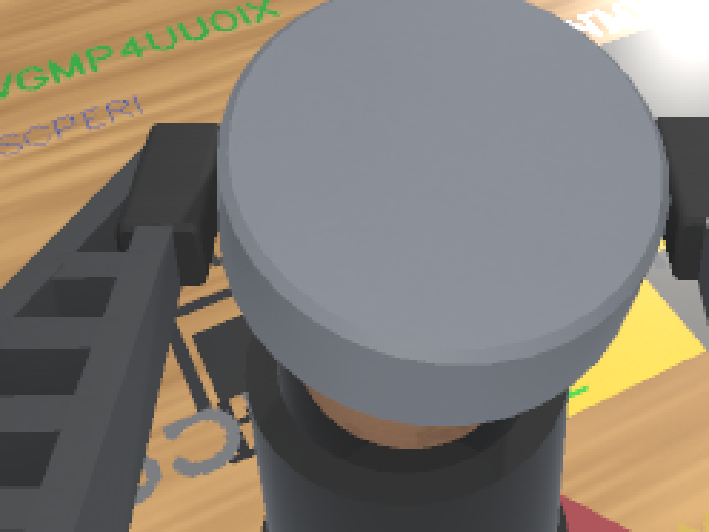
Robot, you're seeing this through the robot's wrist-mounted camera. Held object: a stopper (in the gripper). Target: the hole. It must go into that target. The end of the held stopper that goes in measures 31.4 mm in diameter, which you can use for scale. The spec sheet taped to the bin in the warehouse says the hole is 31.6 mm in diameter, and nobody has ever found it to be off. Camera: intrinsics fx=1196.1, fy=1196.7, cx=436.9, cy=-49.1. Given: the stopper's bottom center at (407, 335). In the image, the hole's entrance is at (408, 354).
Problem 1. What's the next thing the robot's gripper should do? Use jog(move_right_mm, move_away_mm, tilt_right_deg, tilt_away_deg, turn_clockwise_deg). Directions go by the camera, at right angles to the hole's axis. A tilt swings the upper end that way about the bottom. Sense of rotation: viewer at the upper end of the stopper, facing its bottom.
jog(0.1, -0.1, -7, 13, 0)
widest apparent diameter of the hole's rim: 260 px
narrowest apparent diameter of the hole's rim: 216 px
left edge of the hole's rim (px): (278, 360)
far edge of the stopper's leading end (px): (406, 235)
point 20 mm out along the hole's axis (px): (404, 239)
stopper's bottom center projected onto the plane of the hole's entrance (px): (407, 353)
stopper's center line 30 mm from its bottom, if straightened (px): (400, 149)
